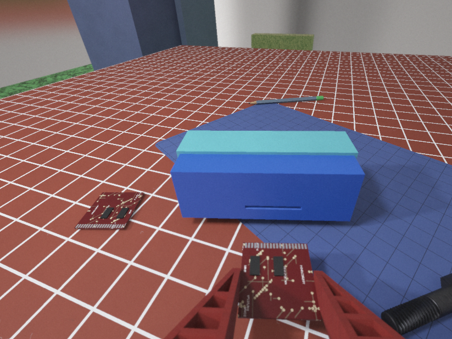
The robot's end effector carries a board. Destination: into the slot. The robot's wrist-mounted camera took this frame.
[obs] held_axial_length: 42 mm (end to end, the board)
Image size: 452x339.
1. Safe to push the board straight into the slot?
Yes. It's lined up and straight, so slide it straight in.
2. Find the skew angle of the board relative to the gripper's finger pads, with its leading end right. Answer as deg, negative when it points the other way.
-1
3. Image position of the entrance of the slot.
(273, 207)
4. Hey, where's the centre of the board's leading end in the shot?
(274, 243)
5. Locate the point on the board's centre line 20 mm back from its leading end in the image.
(276, 274)
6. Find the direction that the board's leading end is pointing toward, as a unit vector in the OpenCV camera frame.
[0.04, -0.55, 0.83]
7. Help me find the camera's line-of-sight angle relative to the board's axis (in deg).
55
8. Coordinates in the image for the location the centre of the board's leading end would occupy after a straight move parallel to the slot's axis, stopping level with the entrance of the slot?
(273, 207)
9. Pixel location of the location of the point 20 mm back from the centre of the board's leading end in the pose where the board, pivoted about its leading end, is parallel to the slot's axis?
(276, 274)
